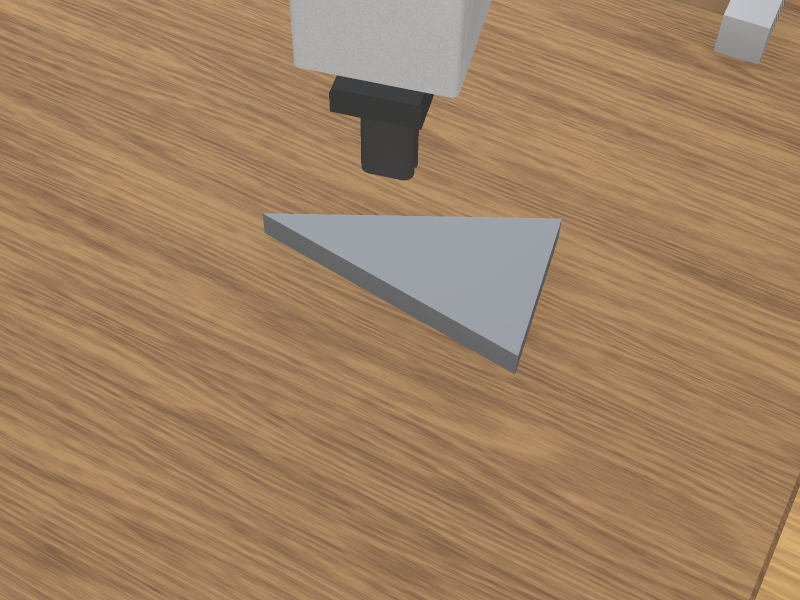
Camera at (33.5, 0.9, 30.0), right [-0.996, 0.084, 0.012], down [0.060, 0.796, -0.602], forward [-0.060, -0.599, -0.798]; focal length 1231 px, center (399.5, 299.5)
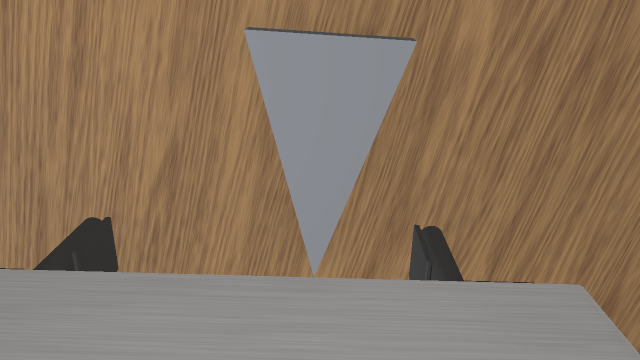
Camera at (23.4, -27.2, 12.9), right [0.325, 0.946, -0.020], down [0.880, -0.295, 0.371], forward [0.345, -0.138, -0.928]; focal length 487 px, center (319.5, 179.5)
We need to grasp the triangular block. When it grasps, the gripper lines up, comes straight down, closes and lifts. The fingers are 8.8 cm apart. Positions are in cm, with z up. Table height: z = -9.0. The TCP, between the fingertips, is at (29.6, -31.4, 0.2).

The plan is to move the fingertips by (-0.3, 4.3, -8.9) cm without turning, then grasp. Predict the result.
A finger hits the triangular block on the way in.

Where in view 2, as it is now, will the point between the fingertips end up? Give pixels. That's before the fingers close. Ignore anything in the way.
(372, 116)

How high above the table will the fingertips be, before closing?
0.3 cm

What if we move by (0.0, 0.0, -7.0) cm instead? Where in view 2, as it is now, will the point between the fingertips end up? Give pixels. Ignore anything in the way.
(283, 166)

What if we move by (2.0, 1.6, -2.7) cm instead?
(335, 243)
